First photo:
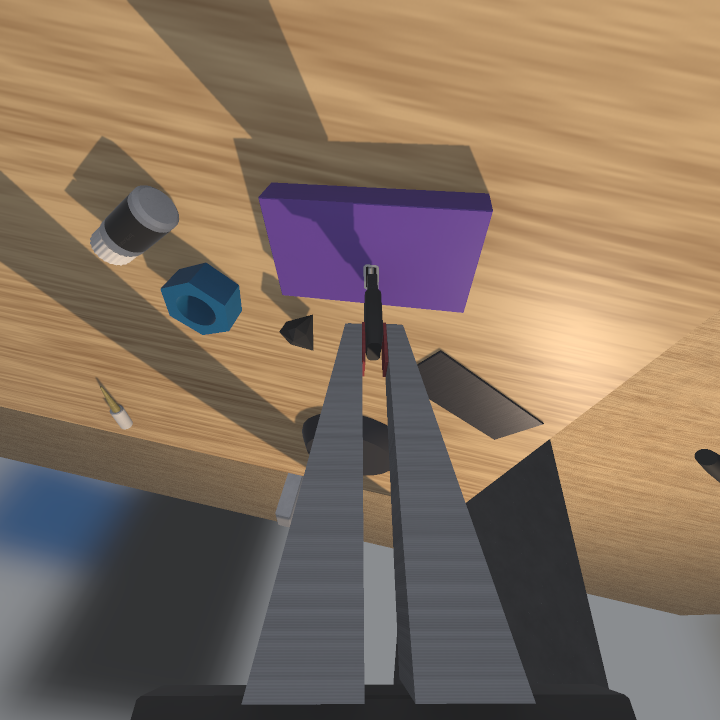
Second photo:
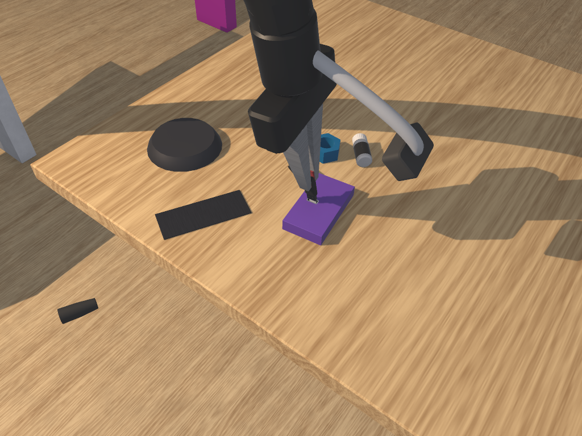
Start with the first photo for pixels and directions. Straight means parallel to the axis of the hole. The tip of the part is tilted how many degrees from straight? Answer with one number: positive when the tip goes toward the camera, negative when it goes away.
+3°
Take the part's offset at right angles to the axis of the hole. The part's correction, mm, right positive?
-0.9 mm
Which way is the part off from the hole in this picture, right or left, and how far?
Right, 0.9 mm
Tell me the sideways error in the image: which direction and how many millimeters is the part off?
Right, 0.9 mm
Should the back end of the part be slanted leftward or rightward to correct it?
It should be slanted leftward.
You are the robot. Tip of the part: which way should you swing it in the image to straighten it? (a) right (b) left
a
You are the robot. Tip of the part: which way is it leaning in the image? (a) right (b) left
b
